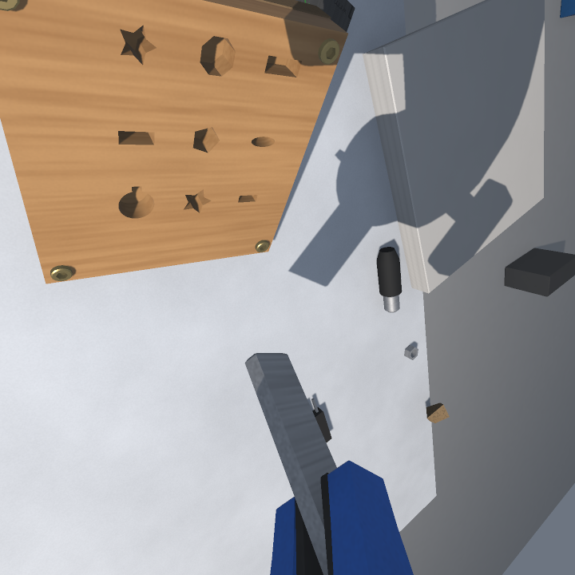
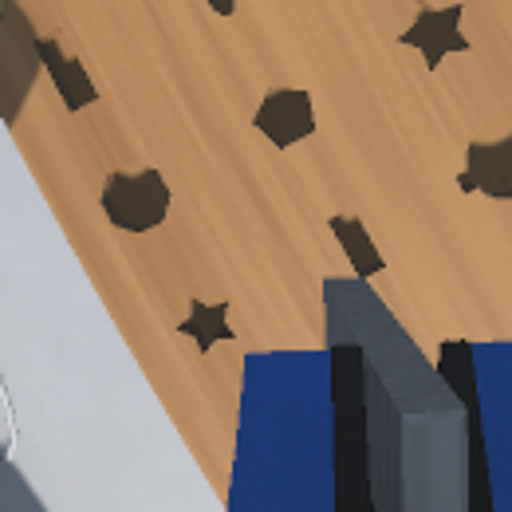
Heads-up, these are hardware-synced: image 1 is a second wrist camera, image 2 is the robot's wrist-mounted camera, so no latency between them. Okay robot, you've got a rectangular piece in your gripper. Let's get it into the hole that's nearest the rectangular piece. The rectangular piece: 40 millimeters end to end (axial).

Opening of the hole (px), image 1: (136, 138)
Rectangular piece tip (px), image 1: (265, 355)
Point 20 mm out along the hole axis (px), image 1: (155, 179)
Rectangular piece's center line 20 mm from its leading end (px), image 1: (308, 461)
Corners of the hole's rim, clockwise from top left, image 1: (118, 130), (154, 132), (154, 145), (118, 144)
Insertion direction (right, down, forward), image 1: [-0.45, -0.75, 0.48]
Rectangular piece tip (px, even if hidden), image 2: (344, 331)
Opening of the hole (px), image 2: (356, 243)
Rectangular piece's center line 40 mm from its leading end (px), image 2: (436, 498)
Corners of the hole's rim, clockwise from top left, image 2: (327, 220), (352, 206), (386, 266), (360, 280)
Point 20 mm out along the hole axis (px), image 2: (363, 265)
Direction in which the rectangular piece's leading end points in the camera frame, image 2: [-0.09, 0.09, 0.99]
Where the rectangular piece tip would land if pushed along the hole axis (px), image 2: (327, 218)
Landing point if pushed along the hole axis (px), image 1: (155, 133)

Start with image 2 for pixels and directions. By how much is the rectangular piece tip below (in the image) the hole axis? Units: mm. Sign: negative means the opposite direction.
-4

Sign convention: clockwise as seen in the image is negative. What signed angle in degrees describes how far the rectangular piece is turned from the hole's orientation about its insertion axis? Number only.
-27

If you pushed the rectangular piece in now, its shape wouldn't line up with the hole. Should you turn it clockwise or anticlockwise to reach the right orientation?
Turn it anticlockwise.

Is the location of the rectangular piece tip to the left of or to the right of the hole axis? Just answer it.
Left

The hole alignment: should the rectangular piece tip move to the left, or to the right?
Right
